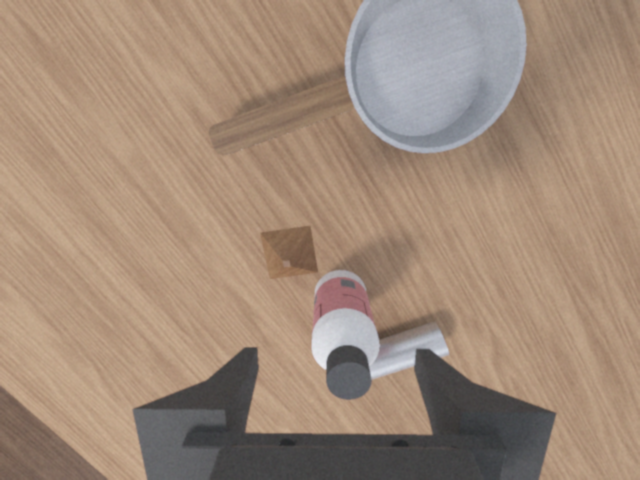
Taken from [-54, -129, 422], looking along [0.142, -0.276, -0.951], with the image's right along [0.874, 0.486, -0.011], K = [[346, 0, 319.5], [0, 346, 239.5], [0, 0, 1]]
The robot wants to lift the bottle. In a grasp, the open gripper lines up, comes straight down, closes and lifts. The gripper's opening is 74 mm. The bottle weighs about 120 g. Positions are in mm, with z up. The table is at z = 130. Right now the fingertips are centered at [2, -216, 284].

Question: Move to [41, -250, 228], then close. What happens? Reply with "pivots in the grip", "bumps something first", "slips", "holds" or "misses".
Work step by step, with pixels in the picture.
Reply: Open fingertips: [303, 365] and [414, 366]
Their height above the table: 98 mm
Way in: clear.
The fingers overlap it by 20 mm from their tips.
Width at the pads: 31 mm
Once gripped, the pads press on it about 20° from head-on.
Weight: about 120 g
Center of mass: [343, 322], 4 mm horizontally from the middle of where it's gripped
The pads can hold that.
Answer: holds

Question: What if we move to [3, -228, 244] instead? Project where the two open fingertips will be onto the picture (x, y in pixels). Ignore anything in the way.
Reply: [264, 330] and [389, 330]

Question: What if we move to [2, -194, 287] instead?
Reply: [278, 325] and [444, 326]
